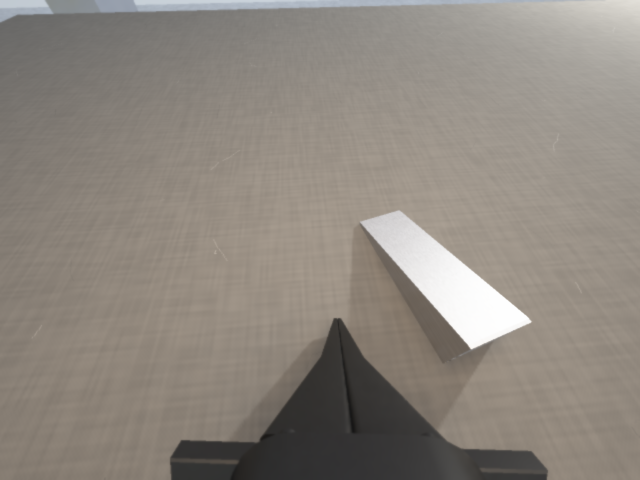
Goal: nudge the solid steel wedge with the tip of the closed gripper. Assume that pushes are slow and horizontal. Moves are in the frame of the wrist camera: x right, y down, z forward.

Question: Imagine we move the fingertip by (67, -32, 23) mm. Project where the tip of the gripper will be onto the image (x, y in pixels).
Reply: (431, 267)

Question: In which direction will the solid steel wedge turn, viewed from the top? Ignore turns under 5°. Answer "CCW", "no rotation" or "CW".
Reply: CW
